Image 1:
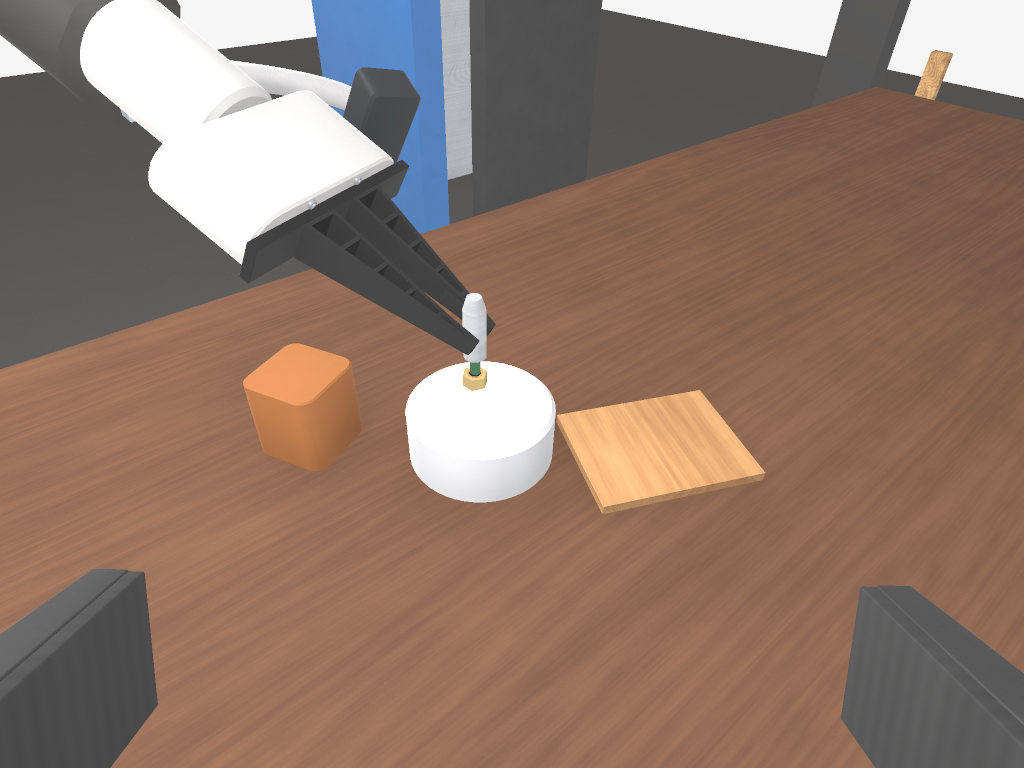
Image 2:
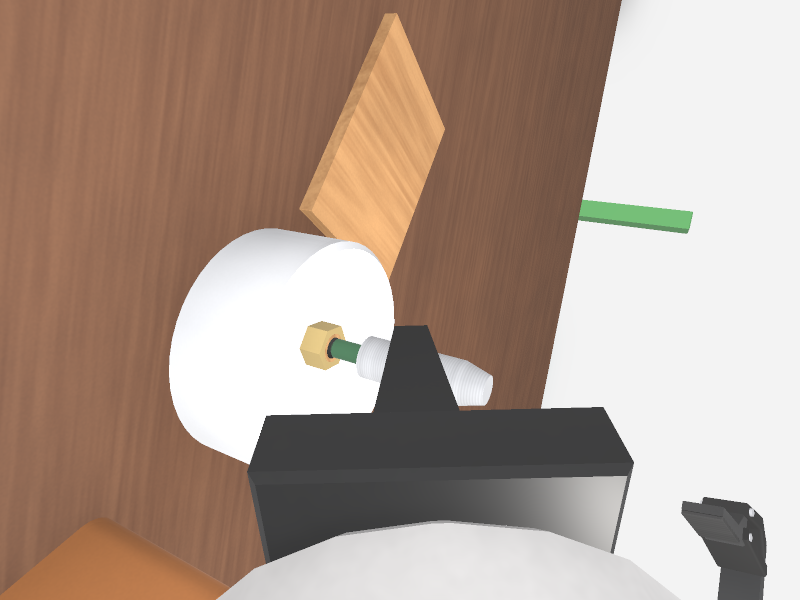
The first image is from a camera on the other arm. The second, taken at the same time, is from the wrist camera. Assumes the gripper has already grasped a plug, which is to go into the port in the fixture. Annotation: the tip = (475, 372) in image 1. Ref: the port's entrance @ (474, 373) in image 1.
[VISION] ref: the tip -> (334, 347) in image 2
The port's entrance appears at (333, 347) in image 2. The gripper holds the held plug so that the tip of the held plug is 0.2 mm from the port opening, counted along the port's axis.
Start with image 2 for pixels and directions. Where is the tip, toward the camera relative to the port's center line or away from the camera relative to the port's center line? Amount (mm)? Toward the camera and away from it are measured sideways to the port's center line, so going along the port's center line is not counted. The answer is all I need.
0.2 mm away

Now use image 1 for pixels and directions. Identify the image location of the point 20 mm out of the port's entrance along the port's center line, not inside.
(474, 341)

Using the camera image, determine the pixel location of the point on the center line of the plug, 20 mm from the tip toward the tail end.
(474, 341)

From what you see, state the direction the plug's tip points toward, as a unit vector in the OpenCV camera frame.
[-0.02, 0.78, 0.62]

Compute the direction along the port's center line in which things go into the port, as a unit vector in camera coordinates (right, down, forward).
[-0.02, 0.78, 0.62]

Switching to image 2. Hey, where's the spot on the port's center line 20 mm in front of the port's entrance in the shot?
(395, 365)

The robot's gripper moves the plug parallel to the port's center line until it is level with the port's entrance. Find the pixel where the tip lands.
(333, 347)

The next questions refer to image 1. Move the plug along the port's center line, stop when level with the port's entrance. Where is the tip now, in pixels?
(475, 373)
